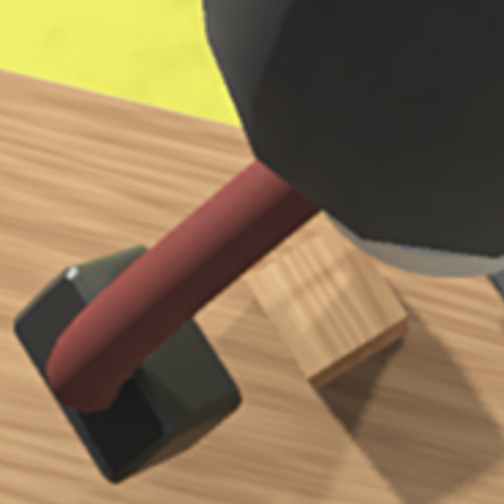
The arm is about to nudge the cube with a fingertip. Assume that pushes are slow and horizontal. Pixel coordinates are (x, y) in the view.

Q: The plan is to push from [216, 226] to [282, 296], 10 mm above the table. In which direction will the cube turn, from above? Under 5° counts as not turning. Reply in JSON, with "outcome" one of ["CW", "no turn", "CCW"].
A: {"outcome": "CCW"}
